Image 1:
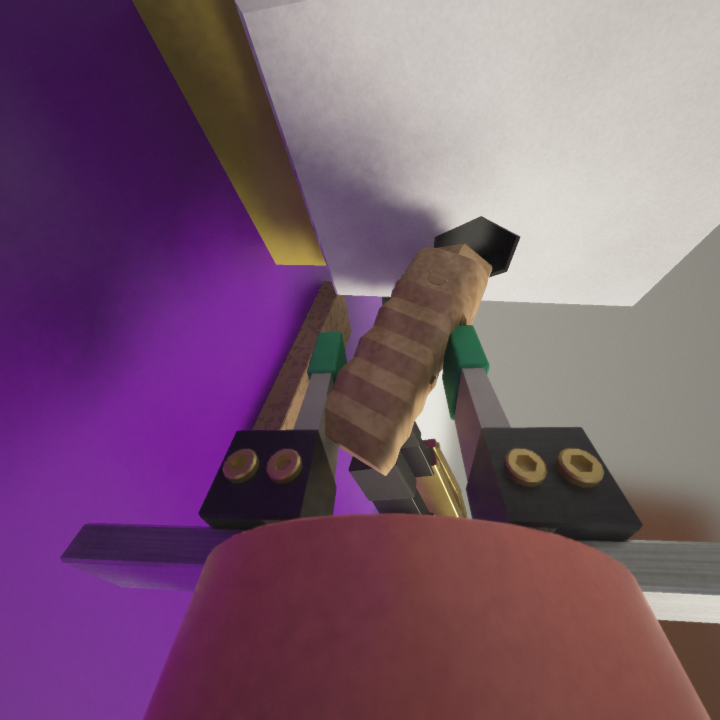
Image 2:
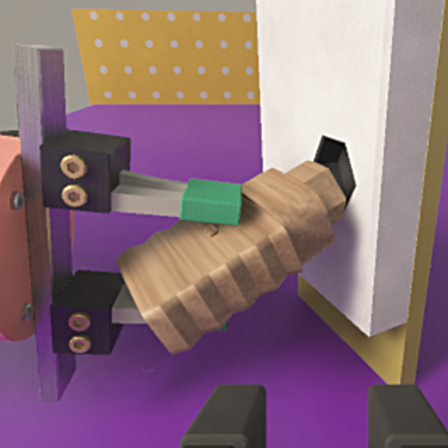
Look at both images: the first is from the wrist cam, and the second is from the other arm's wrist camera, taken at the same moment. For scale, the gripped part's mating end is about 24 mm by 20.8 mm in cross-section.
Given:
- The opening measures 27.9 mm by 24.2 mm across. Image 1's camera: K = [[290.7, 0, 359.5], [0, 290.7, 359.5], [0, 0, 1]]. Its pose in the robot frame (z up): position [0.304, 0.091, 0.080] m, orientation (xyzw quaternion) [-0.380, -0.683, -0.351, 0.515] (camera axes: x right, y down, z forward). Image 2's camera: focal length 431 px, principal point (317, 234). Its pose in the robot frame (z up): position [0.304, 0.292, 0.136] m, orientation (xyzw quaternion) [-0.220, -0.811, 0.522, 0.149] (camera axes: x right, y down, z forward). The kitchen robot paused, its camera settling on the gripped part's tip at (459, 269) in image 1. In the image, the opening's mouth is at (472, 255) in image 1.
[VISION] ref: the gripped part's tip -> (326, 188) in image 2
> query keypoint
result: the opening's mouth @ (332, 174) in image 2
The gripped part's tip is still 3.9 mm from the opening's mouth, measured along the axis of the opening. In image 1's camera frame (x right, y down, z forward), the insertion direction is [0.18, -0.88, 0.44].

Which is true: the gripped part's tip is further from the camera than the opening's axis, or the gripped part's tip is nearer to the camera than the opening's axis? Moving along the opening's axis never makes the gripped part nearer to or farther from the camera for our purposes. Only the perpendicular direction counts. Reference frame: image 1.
further
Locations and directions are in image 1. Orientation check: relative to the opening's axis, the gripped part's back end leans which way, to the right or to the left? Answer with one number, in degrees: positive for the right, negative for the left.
-21.0
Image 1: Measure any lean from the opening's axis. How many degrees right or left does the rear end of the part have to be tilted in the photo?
21.0° right.
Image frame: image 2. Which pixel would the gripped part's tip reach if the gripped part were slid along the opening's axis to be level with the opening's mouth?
(336, 186)
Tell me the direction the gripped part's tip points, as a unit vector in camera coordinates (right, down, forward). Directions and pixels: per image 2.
[0.79, -0.53, 0.32]
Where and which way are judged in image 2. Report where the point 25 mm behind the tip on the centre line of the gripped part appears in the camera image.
(268, 224)
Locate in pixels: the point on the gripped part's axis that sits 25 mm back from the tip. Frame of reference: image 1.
(427, 324)
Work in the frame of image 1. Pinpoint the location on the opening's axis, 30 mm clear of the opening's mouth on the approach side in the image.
(471, 328)
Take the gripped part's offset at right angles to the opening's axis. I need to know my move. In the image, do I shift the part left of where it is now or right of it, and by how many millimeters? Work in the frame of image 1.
Right of it, 4 mm
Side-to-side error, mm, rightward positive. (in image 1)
-4 mm
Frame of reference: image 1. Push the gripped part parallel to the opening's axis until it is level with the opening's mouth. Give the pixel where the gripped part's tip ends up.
(459, 260)
